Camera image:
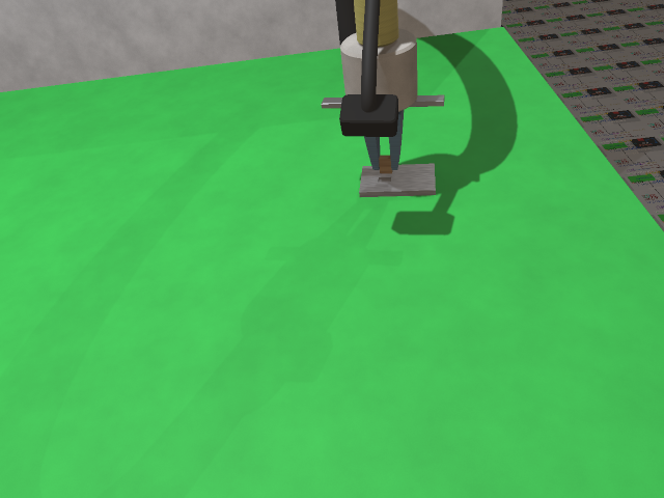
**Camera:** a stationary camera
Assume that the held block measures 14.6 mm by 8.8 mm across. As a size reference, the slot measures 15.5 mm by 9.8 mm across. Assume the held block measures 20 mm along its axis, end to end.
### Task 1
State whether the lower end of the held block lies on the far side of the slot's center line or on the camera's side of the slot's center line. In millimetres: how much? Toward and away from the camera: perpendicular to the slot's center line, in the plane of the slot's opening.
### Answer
Hard to tell from this view: somewhere between 7.0 mm to the camera's side and 3.0 mm to the far side. I'd look again from closer, or from another side.
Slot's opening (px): (384, 179)
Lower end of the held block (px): (386, 171)
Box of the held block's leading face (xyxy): [379, 169, 393, 173]
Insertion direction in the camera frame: [0.12, 0.75, 0.65]
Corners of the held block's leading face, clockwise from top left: (380, 169), (393, 169), (392, 173), (379, 173)
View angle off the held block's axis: 56.7 degrees
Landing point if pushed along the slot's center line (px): (387, 179)
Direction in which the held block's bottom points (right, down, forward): [0.12, 0.75, 0.65]

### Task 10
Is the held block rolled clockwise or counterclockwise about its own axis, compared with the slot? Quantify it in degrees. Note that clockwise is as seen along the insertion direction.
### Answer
Can't tell exactly from this view: probably between 20.0 degrees clockwise and 16.0 degrees counterclockwise. I'd look again from closer, or from another side.

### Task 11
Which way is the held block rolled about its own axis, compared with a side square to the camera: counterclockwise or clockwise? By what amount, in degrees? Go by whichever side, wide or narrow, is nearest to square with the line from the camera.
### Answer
Hard to tell from this view: somewhere between 16.0 degrees clockwise and 20.0 degrees counterclockwise. I'd look again from closer, or from another side.
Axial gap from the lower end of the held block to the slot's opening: 11.5 mm
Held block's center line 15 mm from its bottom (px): (385, 160)
